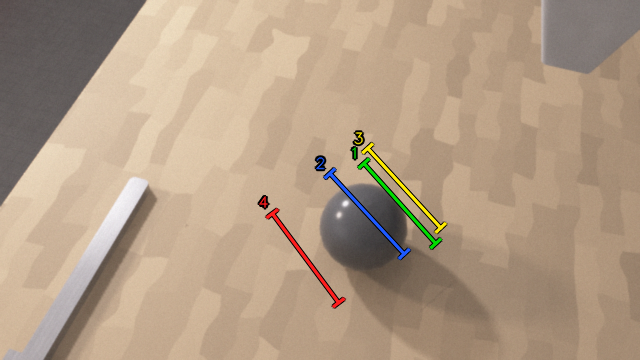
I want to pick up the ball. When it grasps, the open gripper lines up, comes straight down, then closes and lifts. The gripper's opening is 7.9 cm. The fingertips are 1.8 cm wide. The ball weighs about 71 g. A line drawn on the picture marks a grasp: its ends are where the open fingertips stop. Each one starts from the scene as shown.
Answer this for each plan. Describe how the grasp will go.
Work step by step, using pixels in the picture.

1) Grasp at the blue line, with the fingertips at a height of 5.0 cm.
Open fingertips: (329, 173) and (404, 253)
Way in: clear.
The fingers overlap it by 1.1 cm from their tips.
They meet a corner or a slope.
That's too steep for friction to hold.
Answer: It slips out of the fingers as they lift.

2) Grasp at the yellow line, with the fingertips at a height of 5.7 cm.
Open fingertips: (367, 148) and (440, 227)
Way in: clear.
Between the pads: nothing. They close 0.5 cm short of it.
Answer: The fingers miss it, and close on air.
